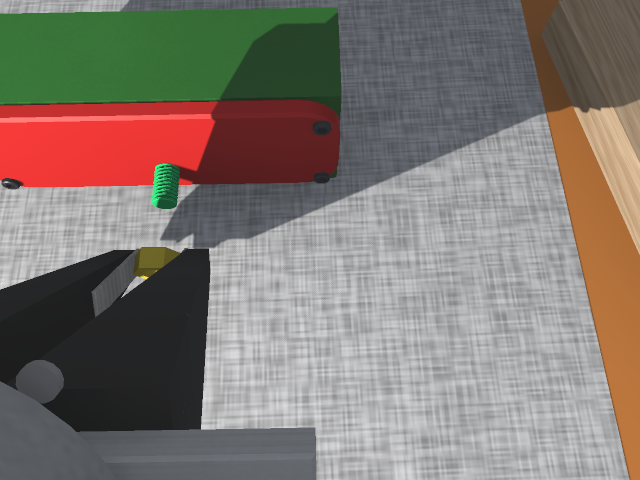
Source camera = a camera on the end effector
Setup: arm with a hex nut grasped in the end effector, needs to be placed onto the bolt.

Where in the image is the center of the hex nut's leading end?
(158, 253)
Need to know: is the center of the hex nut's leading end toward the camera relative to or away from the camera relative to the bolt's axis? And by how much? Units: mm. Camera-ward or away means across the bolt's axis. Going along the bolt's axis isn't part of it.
Away, 5.1 mm
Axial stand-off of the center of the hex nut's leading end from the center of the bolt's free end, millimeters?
14.7 mm
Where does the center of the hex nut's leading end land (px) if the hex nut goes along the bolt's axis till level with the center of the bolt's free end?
(162, 210)
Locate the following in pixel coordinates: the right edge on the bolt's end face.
(176, 205)
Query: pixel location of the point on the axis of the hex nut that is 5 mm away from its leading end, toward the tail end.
(157, 268)
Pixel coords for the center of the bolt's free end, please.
(164, 204)
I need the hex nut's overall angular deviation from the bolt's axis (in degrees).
0.0 degrees
